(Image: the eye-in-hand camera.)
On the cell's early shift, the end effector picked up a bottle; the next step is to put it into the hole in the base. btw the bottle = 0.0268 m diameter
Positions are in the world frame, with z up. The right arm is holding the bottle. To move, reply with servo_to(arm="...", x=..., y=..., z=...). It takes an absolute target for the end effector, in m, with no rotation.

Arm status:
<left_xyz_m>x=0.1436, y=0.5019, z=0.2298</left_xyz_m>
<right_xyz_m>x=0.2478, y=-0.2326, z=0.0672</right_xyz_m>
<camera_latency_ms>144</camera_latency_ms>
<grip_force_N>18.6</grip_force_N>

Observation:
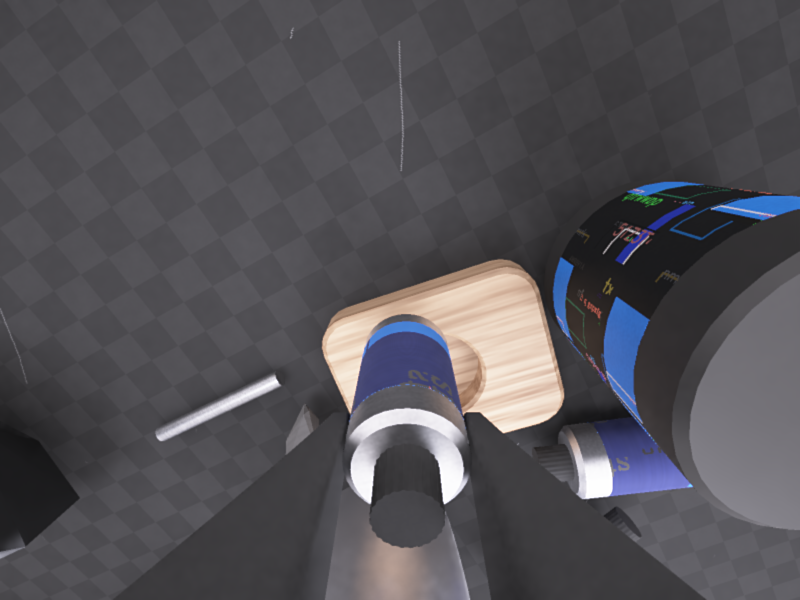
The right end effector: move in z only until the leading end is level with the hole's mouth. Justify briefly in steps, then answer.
Now at x=0.2478, y=-0.2326, z=0.0672
Move by x=0.0000, y=0.0000, z=-0.0127
x: 0.2478 + 0.0000 = 0.2478
y: -0.2326 + 0.0000 = -0.2326
z: 0.0672 - 0.0127 = 0.0545
Answer: servo_to(arm="right", x=0.2478, y=-0.2326, z=0.0545)

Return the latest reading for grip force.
18.6 N
